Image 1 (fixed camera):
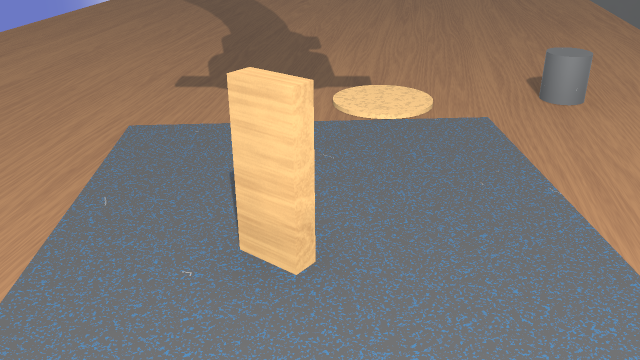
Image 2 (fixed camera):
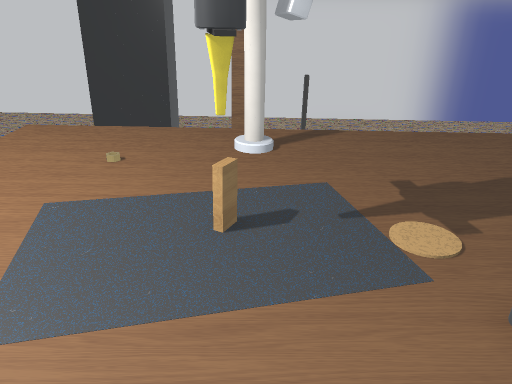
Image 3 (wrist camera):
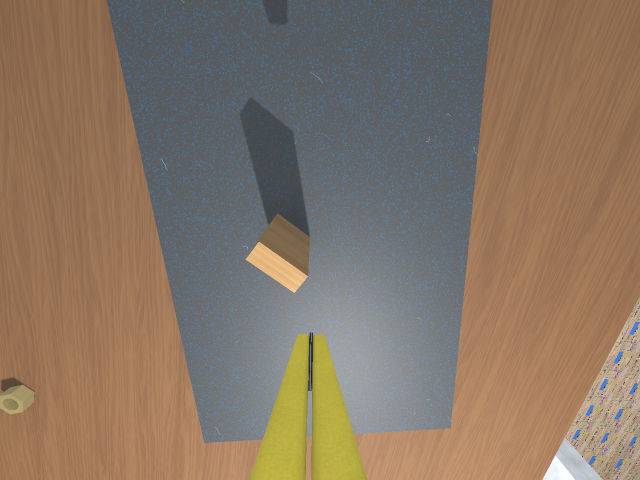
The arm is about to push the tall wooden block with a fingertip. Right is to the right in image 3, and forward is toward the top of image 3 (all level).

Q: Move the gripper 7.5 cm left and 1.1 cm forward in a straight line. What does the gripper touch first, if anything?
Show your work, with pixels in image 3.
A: Path of the gripper's tip: (310, 343) to (132, 323)
Height above the table: 16.4 cm to 16.4 cm
Nothing is in the way.
Answer: Nothing
